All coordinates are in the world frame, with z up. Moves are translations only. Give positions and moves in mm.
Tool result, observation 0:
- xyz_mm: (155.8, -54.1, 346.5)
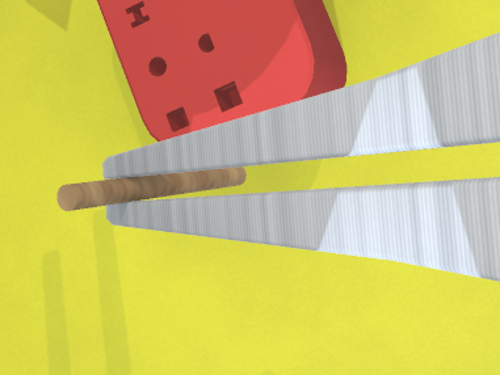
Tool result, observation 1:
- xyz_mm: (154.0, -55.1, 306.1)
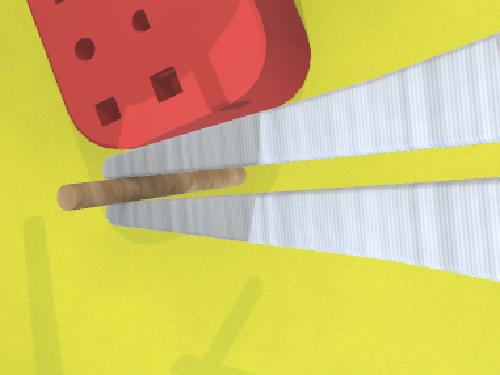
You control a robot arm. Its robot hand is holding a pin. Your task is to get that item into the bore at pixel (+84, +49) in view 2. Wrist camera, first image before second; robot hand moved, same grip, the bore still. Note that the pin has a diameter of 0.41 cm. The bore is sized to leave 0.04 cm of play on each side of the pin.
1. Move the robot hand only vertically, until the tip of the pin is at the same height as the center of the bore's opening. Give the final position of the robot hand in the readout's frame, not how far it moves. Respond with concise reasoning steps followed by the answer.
Now at (154.0, -55.1, 306.1)
Move by (0.0, 0.0, -3.5)
x: 154.0 + 0.0 = 154.0
y: -55.1 + 0.0 = -55.1
z: 306.1 - 3.5 = 302.6
=> (154.0, -55.1, 302.6)
